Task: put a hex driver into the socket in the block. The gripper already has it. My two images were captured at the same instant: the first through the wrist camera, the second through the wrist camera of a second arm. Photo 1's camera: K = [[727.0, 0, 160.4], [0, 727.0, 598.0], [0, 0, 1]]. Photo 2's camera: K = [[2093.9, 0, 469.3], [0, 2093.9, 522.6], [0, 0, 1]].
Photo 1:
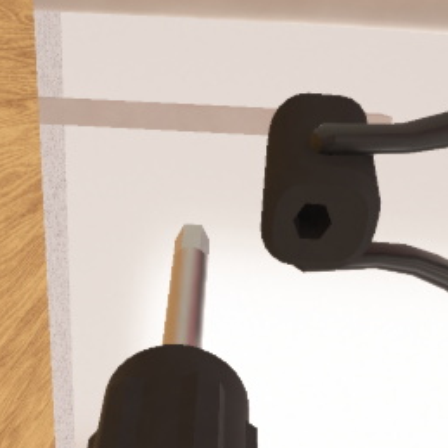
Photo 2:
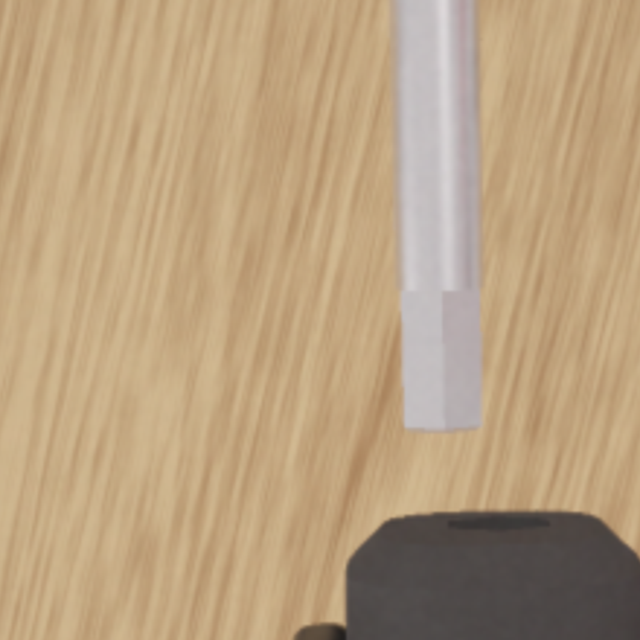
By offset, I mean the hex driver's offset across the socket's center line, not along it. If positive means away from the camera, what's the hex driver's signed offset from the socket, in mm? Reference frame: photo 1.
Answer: +2.3 mm
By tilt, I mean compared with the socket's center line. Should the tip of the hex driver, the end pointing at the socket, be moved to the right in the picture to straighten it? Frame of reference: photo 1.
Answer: Yes
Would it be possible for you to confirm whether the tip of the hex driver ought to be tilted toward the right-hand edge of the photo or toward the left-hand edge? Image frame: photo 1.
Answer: It ought to be tilted toward the right-hand edge.
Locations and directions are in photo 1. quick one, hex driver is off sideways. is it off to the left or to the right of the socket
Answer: to the left
